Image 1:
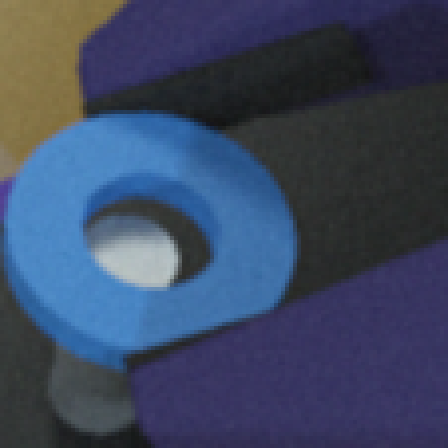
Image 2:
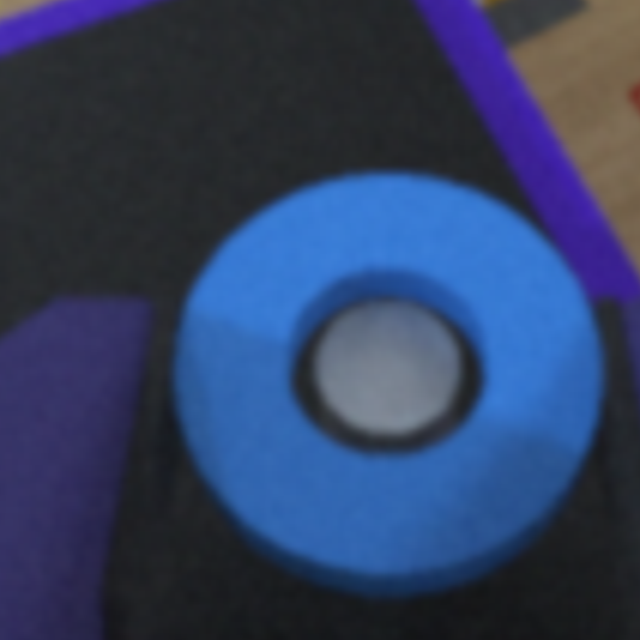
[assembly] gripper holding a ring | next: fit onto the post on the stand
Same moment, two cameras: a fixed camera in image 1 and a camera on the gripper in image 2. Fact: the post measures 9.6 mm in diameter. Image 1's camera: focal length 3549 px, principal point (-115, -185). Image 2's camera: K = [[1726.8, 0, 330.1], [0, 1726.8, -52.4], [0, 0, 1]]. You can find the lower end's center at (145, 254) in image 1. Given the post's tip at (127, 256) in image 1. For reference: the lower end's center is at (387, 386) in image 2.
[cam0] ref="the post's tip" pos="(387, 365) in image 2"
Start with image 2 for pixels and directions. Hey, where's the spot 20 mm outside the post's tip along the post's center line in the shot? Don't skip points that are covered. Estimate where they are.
(387, 217)

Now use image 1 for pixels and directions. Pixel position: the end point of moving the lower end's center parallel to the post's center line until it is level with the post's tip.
(144, 255)

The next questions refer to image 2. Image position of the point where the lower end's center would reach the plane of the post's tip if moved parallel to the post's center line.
(387, 387)

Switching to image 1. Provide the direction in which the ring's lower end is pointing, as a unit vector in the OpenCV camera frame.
[-0.08, 0.66, 0.75]

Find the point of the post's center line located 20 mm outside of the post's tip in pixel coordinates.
(156, 133)

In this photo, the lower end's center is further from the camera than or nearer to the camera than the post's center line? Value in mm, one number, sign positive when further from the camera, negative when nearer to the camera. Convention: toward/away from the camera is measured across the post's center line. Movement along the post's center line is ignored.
0.5

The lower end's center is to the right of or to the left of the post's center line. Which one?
Right

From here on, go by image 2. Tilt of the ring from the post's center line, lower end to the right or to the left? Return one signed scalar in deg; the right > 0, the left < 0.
0

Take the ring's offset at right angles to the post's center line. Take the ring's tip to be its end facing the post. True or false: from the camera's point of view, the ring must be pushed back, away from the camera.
True
